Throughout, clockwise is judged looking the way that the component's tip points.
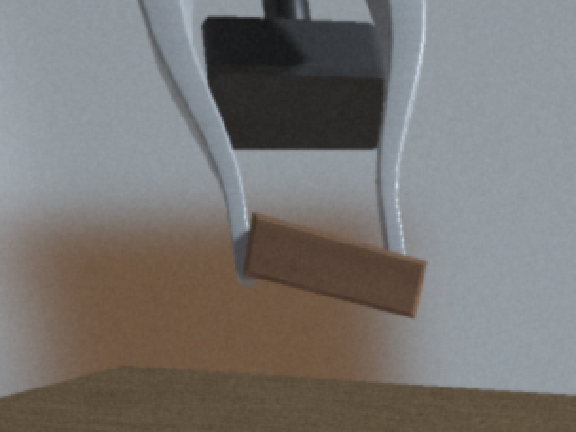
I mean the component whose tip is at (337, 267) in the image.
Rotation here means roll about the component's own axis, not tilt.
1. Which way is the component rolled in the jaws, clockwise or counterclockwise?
Counterclockwise
